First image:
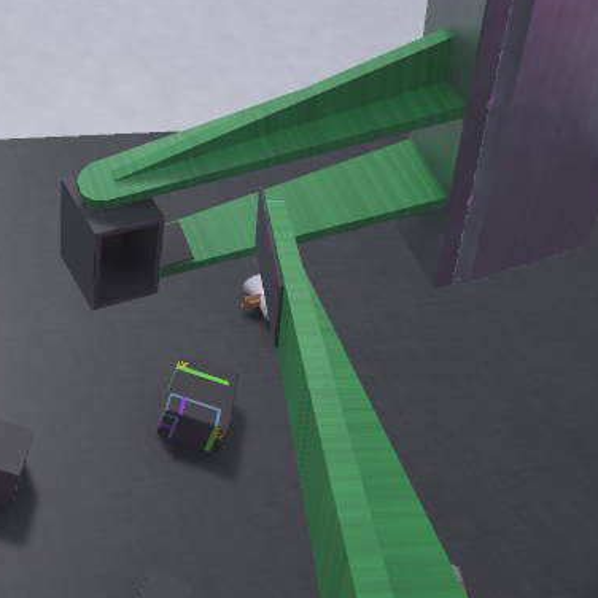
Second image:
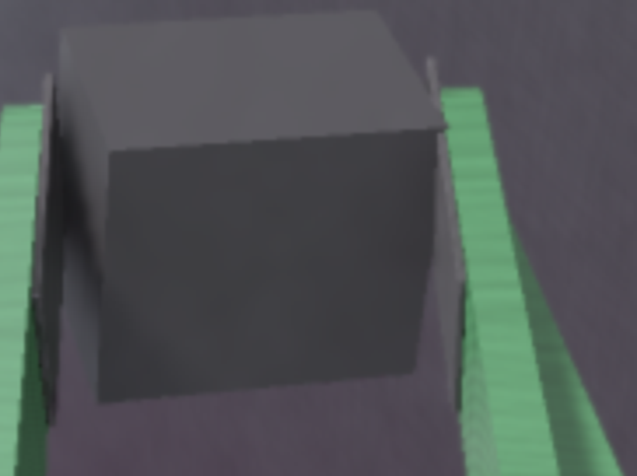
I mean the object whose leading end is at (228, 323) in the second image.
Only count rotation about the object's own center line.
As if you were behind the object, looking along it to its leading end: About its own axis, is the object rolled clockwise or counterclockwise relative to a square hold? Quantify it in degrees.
Counterclockwise, 13°
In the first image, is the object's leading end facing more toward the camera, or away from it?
Toward
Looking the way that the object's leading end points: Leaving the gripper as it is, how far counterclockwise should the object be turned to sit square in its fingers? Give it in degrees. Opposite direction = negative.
-13
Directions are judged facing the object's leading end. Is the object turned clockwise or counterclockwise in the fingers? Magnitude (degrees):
Clockwise, 13°
